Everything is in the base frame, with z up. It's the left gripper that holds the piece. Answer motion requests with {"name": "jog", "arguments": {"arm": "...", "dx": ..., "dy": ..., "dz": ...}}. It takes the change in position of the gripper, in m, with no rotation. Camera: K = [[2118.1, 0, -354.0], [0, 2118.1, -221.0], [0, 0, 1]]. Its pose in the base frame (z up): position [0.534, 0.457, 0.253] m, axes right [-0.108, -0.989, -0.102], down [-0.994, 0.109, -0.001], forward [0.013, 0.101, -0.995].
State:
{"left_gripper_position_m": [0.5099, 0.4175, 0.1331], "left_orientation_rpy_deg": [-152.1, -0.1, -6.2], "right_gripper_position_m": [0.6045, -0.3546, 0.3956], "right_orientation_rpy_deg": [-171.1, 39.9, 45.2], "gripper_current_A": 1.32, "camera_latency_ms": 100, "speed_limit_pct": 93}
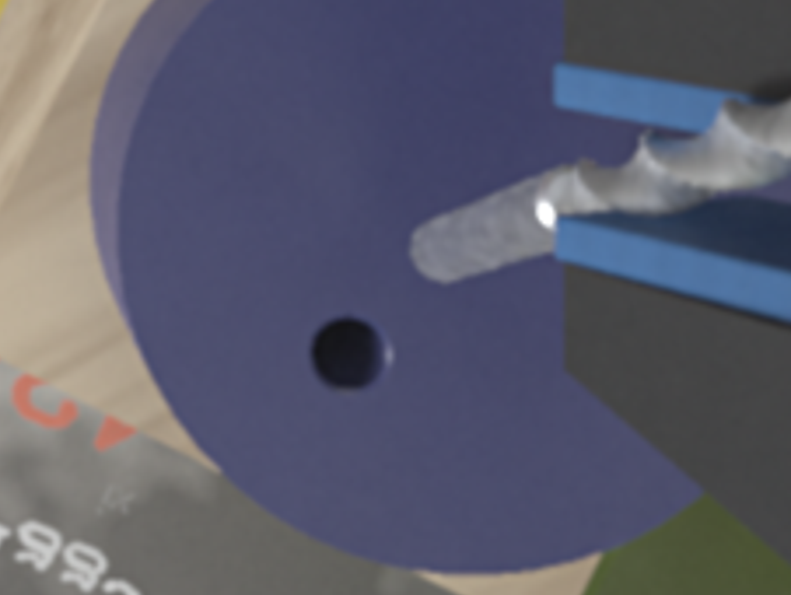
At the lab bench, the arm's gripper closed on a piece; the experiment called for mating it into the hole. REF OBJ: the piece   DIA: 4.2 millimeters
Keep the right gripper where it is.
{"name": "jog", "arguments": {"arm": "right", "dx": 0.0000, "dy": 0.0000, "dz": 0.0000}}
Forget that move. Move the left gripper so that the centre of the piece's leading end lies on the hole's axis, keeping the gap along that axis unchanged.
{"name": "jog", "arguments": {"arm": "left", "dx": -0.0094, "dy": 0.0052, "dz": 0.0000}}
